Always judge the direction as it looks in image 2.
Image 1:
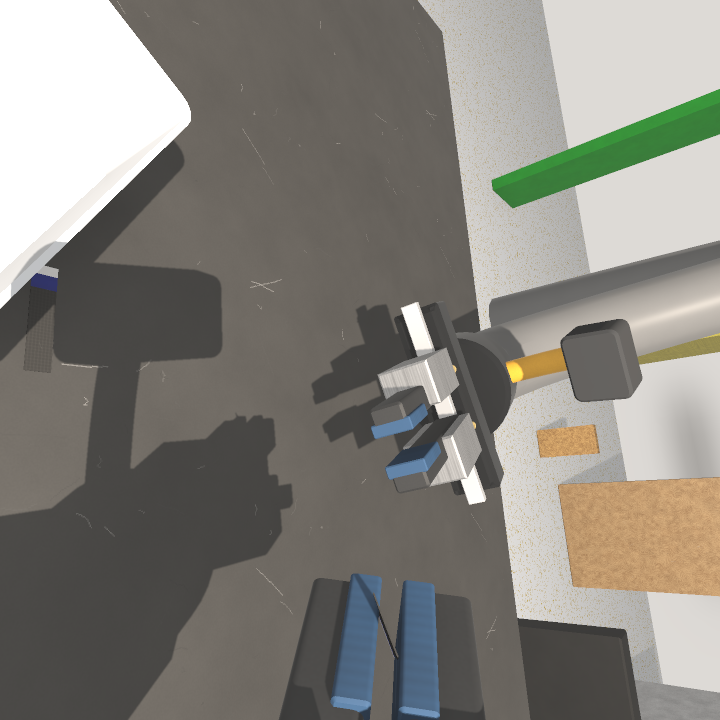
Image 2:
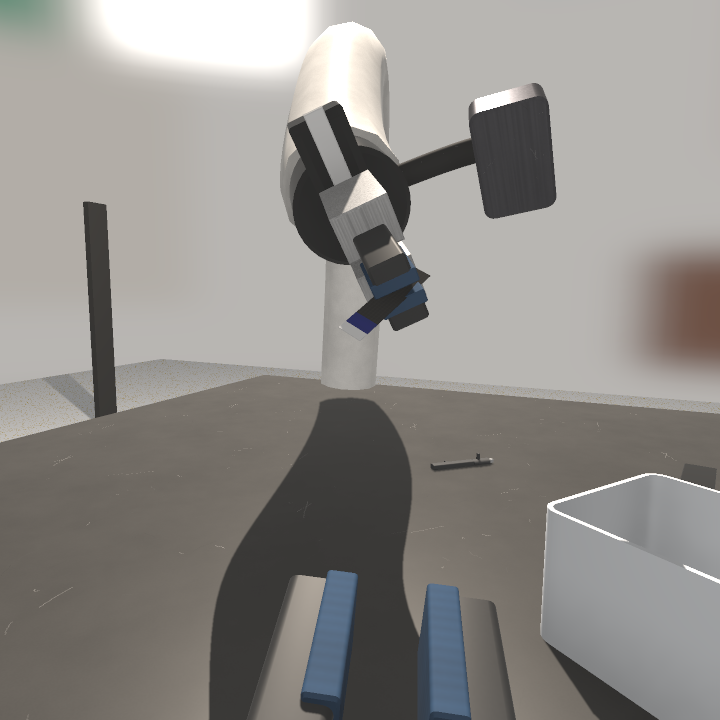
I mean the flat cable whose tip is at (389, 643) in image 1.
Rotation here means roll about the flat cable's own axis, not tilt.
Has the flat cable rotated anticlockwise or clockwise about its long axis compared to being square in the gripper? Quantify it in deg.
clockwise, 29 degrees
